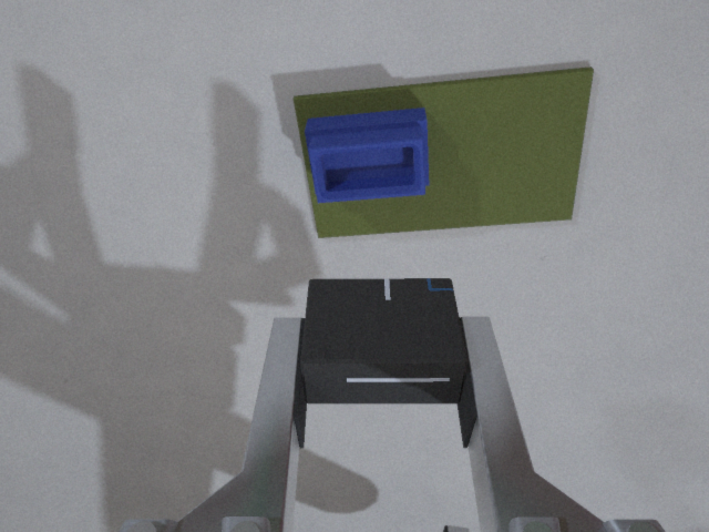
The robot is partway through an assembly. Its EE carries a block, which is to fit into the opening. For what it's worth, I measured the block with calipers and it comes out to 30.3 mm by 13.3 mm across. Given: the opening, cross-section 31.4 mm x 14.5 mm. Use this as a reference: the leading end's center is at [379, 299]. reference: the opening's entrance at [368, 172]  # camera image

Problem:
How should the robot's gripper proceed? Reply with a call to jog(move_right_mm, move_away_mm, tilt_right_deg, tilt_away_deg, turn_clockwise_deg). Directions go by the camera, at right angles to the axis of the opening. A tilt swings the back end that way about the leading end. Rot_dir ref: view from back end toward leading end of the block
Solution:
jog(-3.3, 8.1, -1, -4, -6)
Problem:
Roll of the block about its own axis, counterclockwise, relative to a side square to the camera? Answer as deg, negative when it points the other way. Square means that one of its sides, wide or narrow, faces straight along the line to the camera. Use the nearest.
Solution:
-2.8
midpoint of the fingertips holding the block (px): [380, 335]
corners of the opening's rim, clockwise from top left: [319, 157], [413, 149], [415, 187], [325, 194]
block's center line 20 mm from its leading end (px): [382, 373]
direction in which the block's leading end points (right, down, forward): [0.01, -0.64, 0.77]
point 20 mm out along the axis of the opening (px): [367, 202]
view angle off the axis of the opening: 27.5°
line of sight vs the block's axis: 44.5°
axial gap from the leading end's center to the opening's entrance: 75 mm
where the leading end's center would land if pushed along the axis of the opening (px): [378, 150]
